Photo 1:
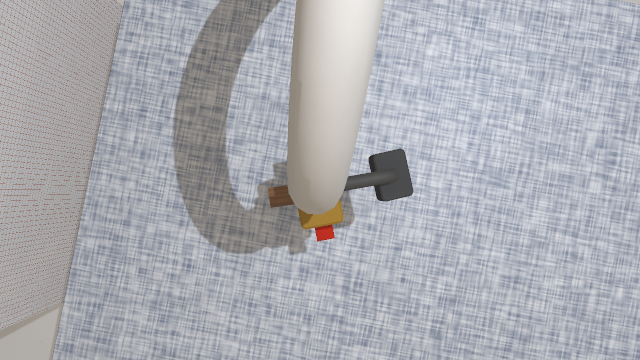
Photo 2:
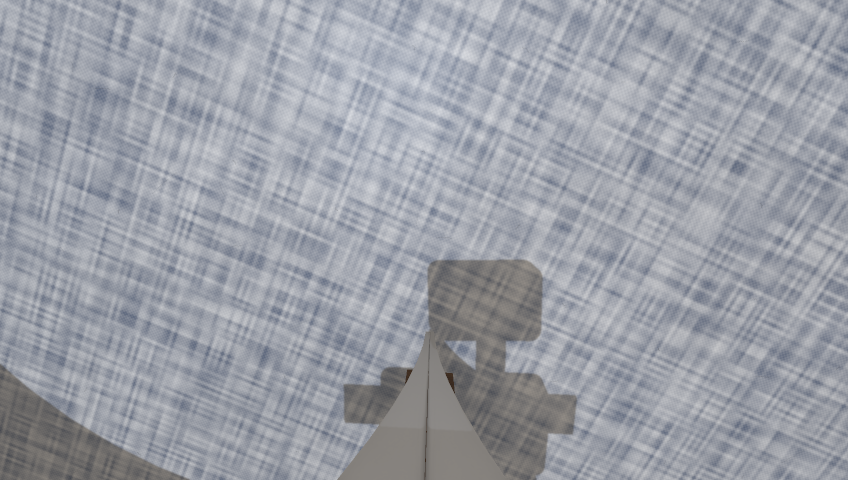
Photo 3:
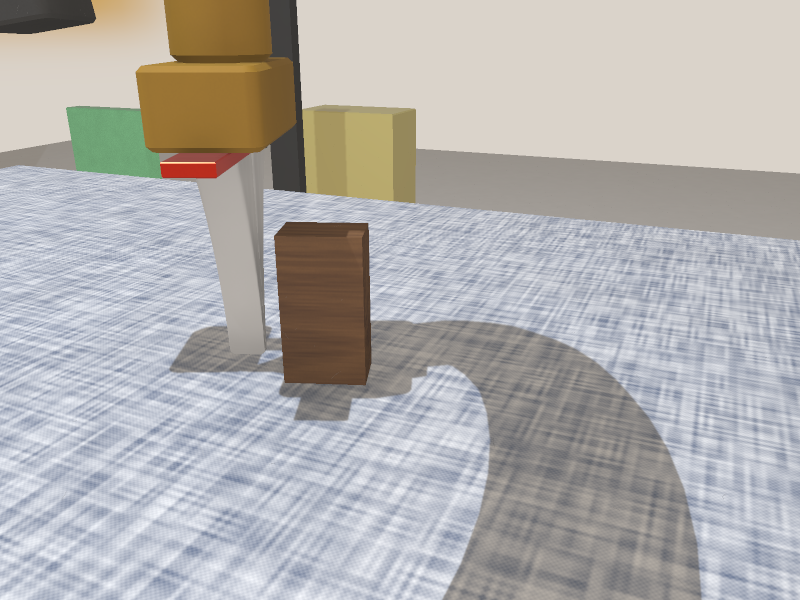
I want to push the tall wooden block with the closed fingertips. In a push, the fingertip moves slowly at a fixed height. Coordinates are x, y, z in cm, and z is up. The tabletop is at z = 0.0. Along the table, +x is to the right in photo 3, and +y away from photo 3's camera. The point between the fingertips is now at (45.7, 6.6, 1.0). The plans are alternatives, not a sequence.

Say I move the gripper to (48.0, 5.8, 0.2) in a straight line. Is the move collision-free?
No

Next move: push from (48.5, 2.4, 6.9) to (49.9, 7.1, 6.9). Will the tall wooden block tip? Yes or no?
Yes

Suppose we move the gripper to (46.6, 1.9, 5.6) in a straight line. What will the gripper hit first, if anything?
Nothing

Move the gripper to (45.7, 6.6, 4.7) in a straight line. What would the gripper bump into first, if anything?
Nothing
